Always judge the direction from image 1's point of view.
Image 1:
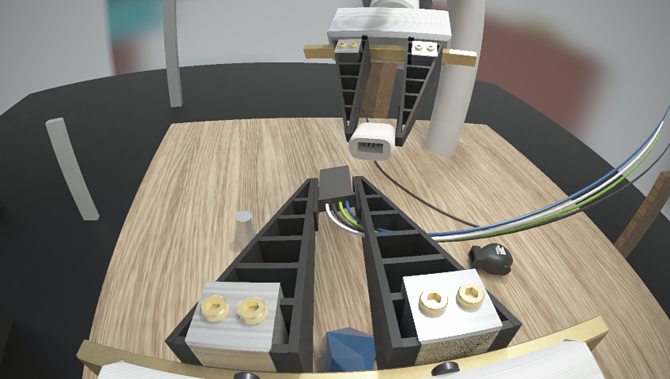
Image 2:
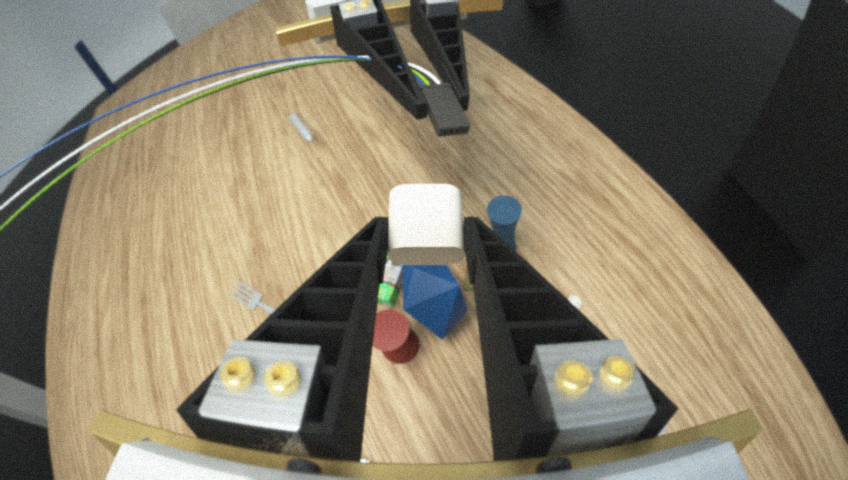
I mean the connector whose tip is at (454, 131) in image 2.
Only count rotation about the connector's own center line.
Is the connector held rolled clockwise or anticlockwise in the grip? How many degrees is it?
anticlockwise, 7 degrees
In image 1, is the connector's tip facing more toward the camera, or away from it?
away
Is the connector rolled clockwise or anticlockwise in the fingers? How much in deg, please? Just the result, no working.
anticlockwise, 7 degrees
